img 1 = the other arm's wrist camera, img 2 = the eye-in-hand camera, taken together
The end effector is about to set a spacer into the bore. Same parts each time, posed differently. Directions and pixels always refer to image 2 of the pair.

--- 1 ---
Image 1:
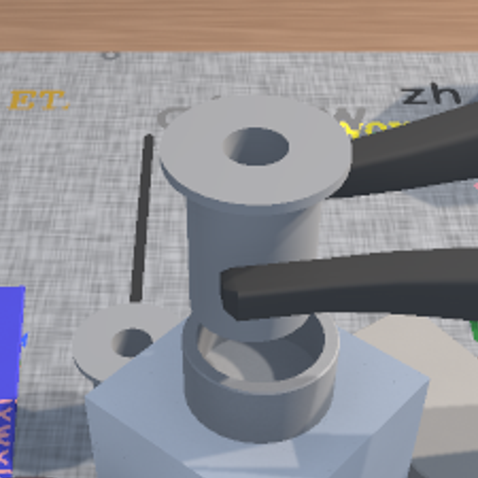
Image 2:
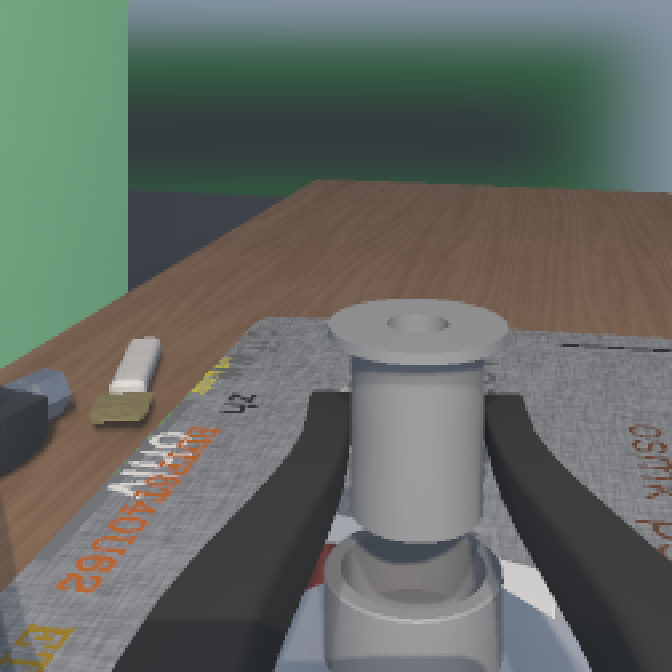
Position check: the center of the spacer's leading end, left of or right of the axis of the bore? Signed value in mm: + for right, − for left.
0.5

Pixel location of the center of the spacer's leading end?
(416, 507)

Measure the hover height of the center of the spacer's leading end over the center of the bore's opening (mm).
9.4 mm

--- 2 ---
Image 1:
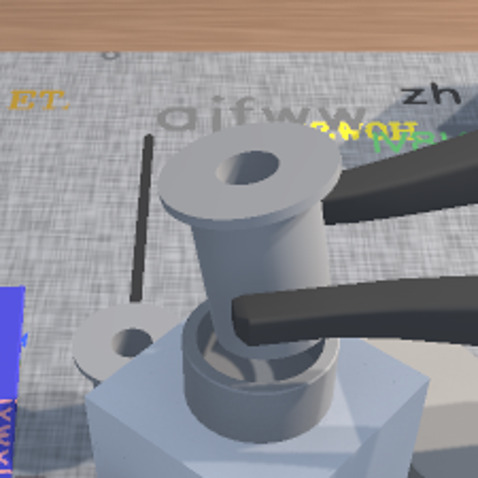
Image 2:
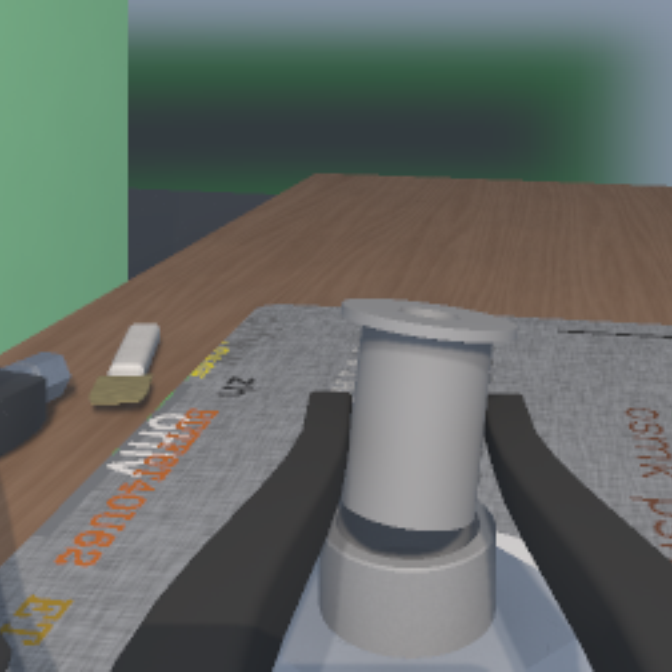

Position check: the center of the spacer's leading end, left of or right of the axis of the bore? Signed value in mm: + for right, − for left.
0.0

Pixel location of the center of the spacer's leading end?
(407, 505)

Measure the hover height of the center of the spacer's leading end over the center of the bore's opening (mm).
3.9 mm

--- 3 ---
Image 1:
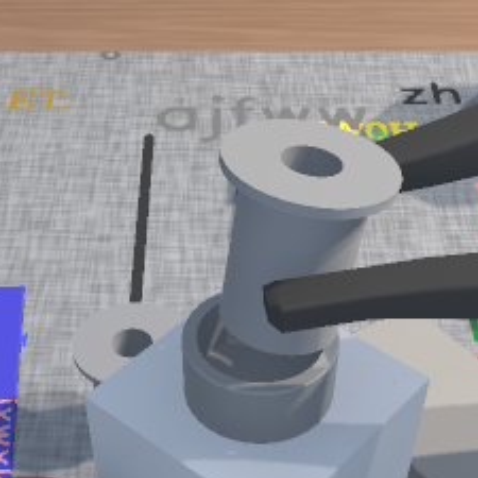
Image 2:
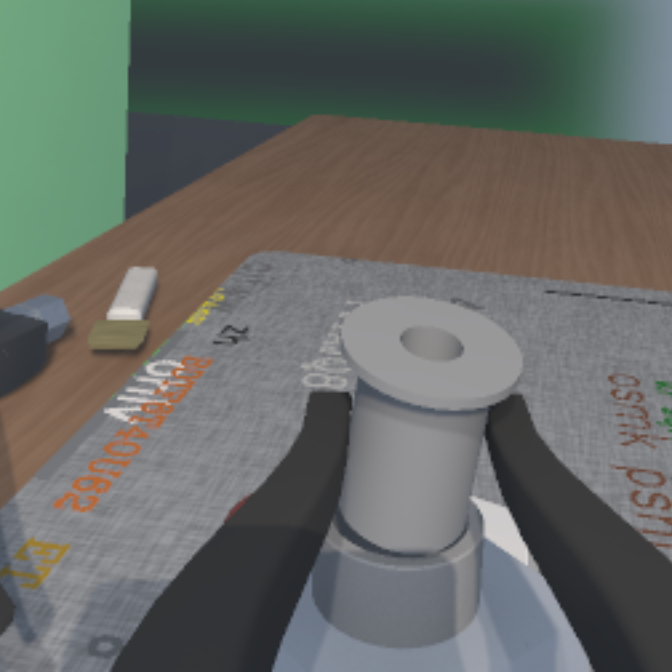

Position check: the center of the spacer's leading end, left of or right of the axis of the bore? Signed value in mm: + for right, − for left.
0.3

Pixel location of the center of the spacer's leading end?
(402, 504)

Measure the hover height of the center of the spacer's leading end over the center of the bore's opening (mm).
4.2 mm

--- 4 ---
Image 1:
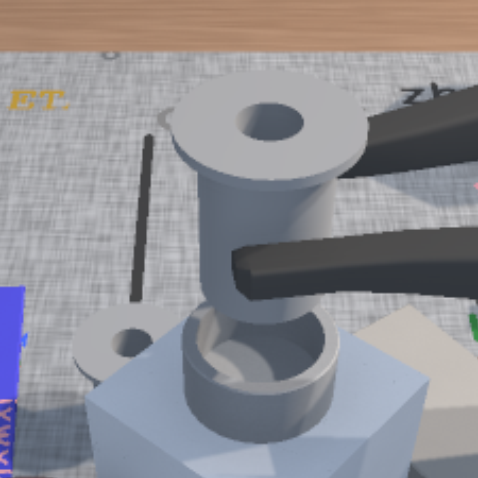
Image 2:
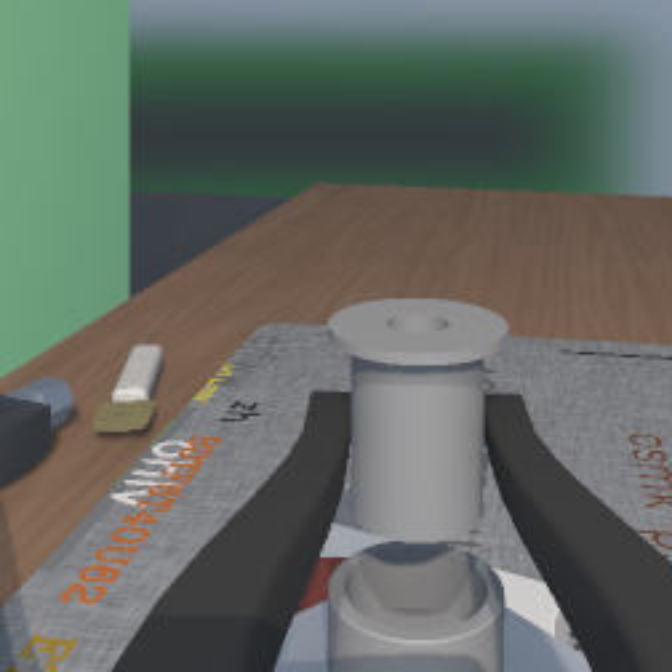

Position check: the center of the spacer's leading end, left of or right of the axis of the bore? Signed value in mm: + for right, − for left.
0.0

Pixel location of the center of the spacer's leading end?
(416, 507)

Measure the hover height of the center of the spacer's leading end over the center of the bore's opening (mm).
14.1 mm
